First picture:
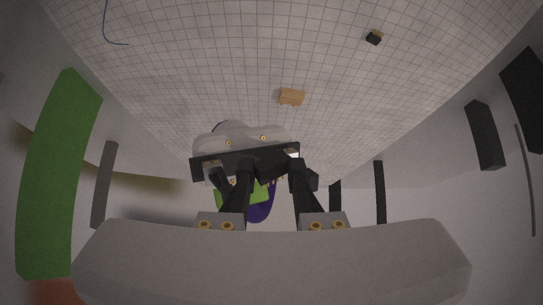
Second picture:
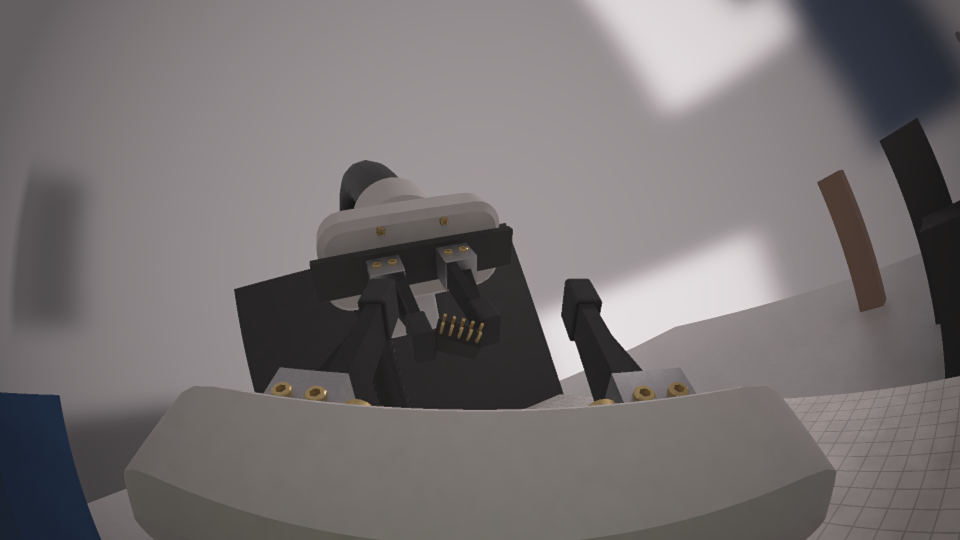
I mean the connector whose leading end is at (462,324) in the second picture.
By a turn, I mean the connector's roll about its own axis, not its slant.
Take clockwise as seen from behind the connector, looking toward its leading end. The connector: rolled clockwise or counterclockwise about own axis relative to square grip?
Counterclockwise

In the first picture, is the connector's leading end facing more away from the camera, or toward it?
Away

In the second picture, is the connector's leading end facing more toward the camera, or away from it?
Toward

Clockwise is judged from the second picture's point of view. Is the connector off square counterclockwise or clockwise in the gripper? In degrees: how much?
30 degrees clockwise

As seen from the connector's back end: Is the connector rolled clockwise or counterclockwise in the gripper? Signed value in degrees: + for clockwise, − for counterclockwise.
-30
